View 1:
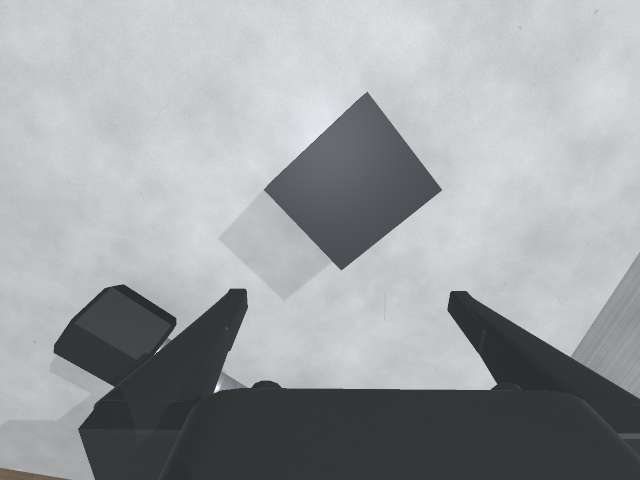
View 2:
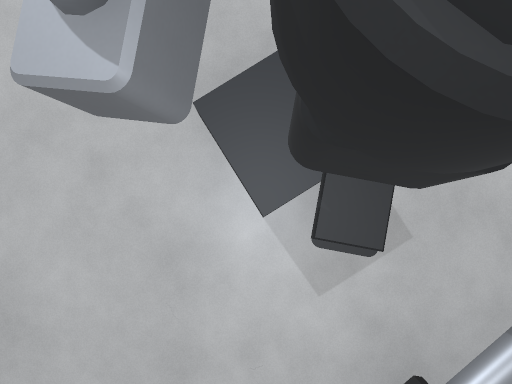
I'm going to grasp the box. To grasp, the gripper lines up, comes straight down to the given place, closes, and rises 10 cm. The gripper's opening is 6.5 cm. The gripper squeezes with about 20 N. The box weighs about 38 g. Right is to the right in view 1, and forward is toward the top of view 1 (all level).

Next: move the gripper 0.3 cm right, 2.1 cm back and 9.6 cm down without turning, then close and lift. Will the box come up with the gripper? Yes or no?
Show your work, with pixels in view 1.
Open fingertips: (287, 250) and (388, 251)
Their height above the table: 1.2 cm
Way in: clear.
The fingers overlap it by 2.3 cm from their tips.
They meet a corner or a slope.
That's too steep for friction to hold.
Answer: No

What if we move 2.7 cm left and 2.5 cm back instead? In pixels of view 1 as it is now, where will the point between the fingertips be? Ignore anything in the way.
(269, 361)

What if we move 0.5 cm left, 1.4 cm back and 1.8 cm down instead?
(330, 305)

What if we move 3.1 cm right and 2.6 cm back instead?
(434, 363)

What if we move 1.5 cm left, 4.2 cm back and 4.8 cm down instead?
(308, 322)

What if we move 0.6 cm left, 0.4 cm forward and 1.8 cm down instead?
(329, 264)

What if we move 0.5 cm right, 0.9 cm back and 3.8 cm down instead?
(350, 274)

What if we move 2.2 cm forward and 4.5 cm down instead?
(340, 202)
